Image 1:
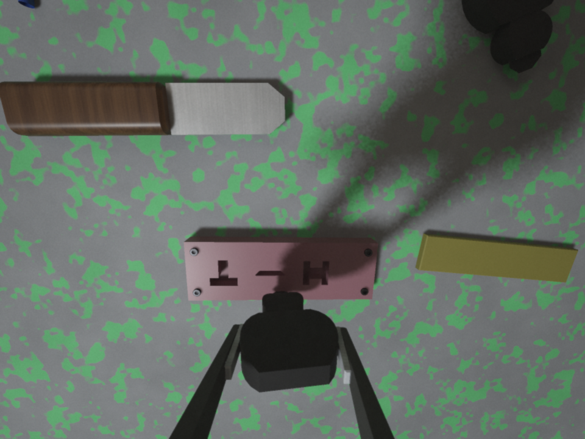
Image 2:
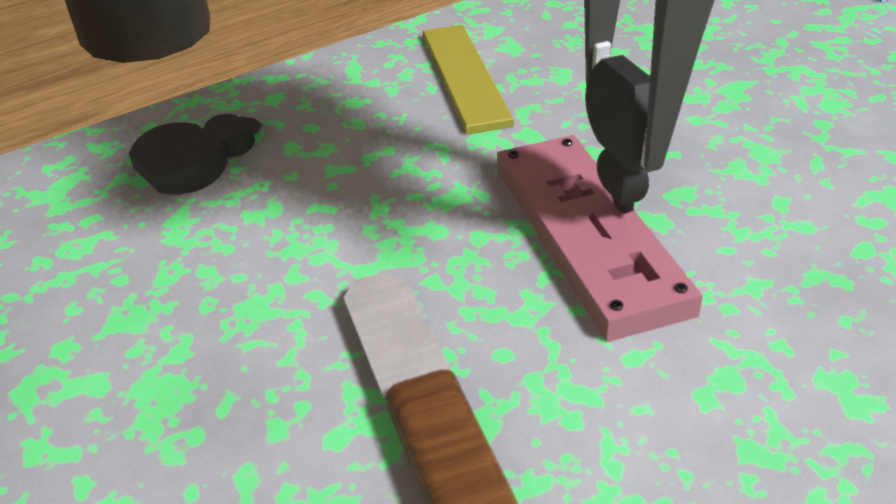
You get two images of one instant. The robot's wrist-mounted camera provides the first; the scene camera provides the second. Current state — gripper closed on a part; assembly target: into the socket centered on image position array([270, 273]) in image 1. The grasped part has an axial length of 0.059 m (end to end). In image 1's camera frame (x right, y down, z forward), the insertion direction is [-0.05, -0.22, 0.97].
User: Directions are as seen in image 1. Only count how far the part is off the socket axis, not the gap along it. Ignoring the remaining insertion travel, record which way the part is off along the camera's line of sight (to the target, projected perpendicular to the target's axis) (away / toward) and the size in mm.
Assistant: Away, 12 mm

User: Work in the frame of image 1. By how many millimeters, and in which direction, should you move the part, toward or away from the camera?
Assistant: 12 mm toward the camera

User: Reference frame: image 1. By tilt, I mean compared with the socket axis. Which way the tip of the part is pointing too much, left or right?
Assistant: It points too much to the left.

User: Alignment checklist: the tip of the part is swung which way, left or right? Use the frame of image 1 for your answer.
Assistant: left

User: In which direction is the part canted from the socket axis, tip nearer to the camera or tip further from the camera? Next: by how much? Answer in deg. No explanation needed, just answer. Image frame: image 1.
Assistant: nearer, 1 degree
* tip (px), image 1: (280, 292)
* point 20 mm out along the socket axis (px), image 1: (268, 290)
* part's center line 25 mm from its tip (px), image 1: (284, 318)
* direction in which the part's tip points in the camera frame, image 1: [-0.14, -0.23, 0.96]
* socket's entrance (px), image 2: (598, 226)
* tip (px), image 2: (620, 209)
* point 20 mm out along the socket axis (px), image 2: (602, 184)
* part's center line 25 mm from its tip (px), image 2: (623, 153)
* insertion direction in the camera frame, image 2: [0.05, 0.76, 0.65]
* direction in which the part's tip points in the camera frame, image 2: [0.06, 0.81, 0.58]
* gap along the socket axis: 0 mm
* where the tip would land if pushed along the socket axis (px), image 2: (620, 210)
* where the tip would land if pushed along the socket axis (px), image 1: (280, 291)

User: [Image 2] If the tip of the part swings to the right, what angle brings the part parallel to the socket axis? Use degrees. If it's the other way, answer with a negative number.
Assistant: -2
